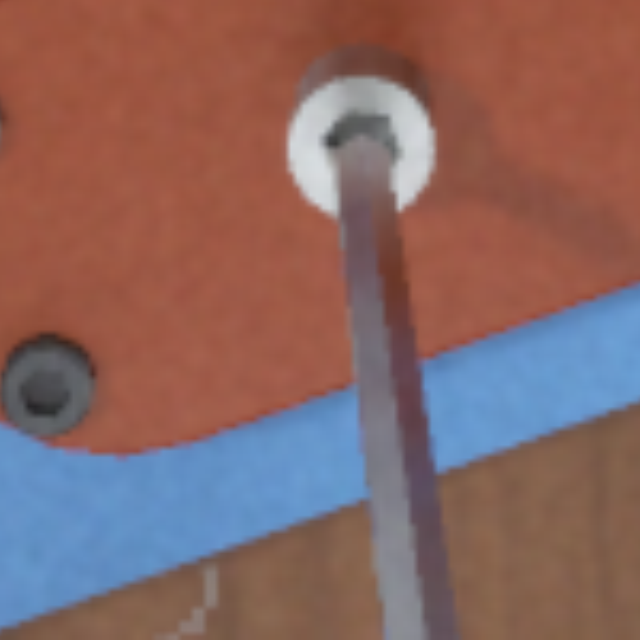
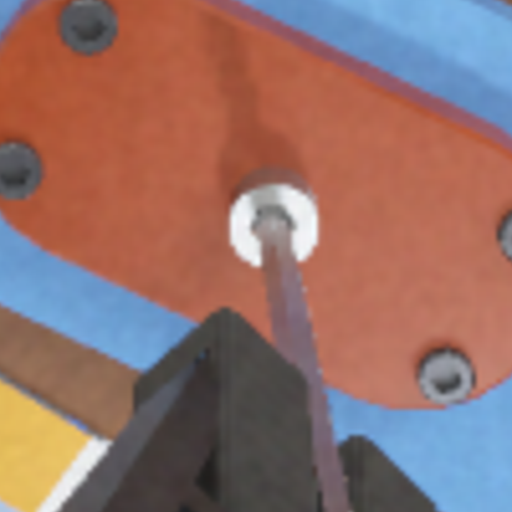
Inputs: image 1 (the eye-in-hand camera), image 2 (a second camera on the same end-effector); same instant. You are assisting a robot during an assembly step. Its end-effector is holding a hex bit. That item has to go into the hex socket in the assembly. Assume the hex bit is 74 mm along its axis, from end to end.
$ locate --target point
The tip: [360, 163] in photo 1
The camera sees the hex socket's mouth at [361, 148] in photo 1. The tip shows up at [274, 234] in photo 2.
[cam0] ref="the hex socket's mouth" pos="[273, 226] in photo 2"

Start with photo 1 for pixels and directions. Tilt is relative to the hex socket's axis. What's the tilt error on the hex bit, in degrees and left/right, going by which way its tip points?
5° left
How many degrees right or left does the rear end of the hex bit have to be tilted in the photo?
5° left.
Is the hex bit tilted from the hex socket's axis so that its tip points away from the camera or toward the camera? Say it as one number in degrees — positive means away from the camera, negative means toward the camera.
-5
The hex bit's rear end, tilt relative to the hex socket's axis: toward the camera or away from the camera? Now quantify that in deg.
Away, 5 degrees
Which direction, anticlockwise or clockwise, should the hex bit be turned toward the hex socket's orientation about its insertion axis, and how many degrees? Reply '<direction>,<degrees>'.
anticlockwise,19
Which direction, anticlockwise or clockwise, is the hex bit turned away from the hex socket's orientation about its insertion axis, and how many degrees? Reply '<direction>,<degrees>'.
clockwise,19
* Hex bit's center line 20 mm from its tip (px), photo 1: [389, 388]
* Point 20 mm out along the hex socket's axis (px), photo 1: [351, 326]
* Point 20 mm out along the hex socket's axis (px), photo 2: [282, 322]
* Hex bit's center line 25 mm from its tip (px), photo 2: [290, 317]
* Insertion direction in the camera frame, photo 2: [0.10, -0.30, 0.95]
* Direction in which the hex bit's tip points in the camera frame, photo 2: [0.09, -0.18, 0.98]
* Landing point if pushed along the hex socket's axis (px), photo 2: [273, 226]
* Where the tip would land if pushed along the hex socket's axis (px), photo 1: [361, 148]
